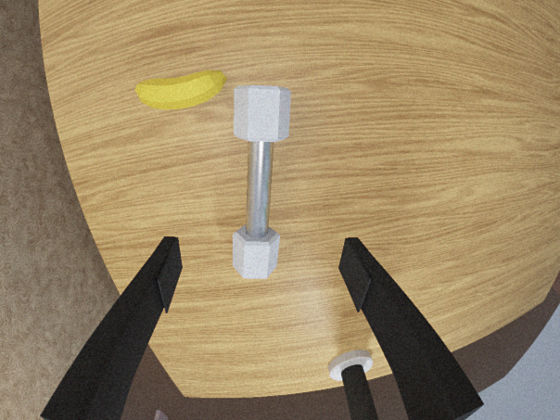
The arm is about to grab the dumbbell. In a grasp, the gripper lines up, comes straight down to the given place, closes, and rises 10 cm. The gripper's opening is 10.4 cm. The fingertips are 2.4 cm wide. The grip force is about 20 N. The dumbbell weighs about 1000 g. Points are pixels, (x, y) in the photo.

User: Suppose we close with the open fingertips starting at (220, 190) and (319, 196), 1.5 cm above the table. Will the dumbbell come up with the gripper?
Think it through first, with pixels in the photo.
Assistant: Way in: clear.
The fingers overlap it by 1.9 cm from their tips.
Width at the pads: 2.3 cm
Once gripped, the pads press on it head-on.
Weight: about 1000 g
Center of mass: (259, 188), 0.7 cm horizontally from the middle of where it's gripped
The pads can hold that.
Answer: Yes.
